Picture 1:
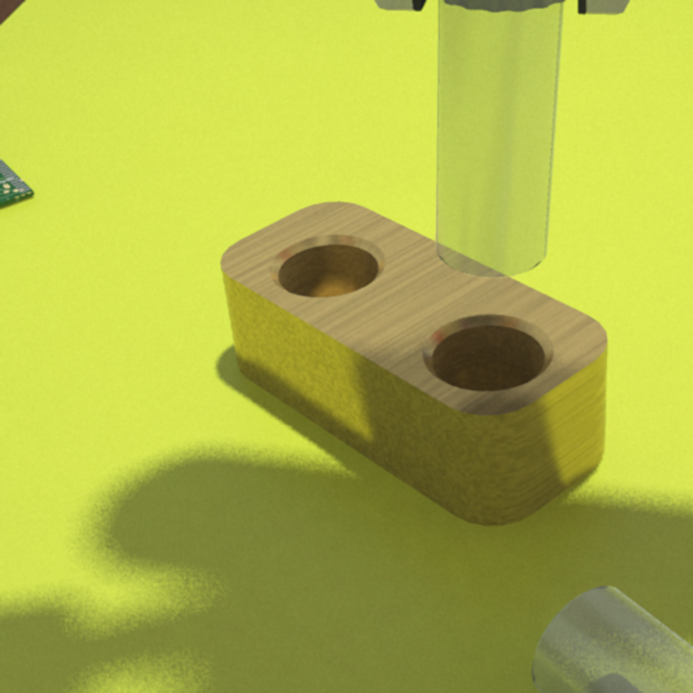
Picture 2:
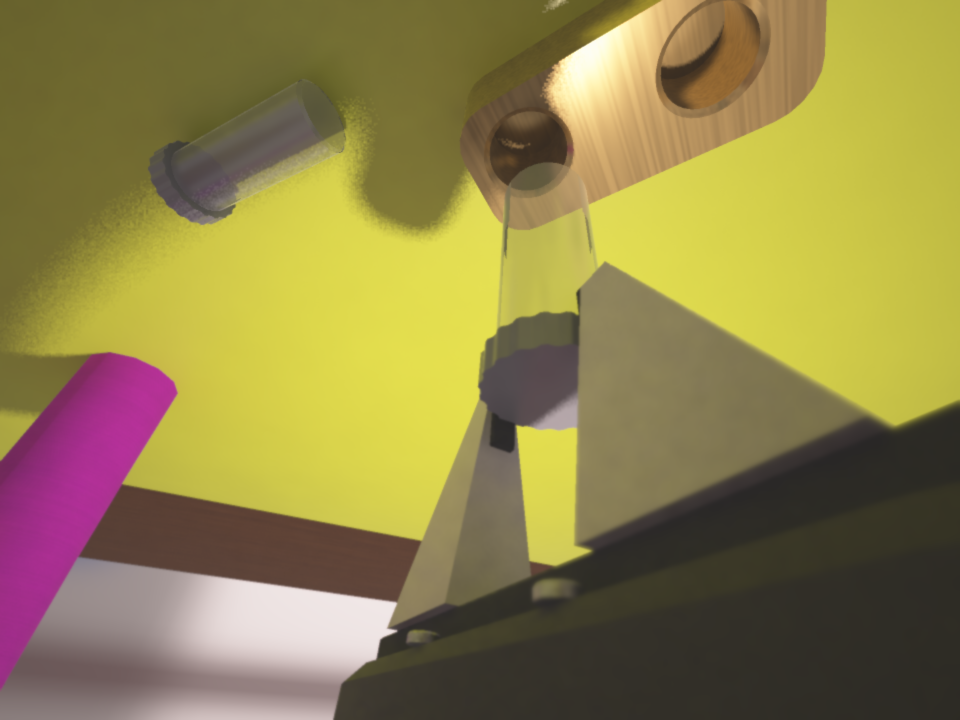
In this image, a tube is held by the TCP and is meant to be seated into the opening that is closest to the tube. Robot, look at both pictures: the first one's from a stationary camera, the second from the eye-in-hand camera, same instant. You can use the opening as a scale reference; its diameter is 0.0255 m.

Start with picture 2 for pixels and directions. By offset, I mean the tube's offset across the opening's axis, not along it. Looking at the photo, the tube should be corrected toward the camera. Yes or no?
Yes

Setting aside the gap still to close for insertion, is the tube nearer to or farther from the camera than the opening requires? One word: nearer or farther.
farther

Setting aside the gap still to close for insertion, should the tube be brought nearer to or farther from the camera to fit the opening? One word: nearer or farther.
nearer

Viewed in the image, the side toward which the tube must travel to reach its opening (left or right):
Left

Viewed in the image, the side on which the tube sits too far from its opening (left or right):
Right

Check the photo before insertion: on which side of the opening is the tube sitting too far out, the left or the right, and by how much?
The right, 3.8 mm

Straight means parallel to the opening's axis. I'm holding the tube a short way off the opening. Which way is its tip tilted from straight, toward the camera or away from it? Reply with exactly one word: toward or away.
toward

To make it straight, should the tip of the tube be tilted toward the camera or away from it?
The tip should be tilted 3° away from the camera.

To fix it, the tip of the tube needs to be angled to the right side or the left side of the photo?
It needs to be angled to the left side.

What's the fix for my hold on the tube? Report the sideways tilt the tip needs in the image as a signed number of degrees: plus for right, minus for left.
-2°

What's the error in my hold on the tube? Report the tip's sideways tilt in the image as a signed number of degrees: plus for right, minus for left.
2°
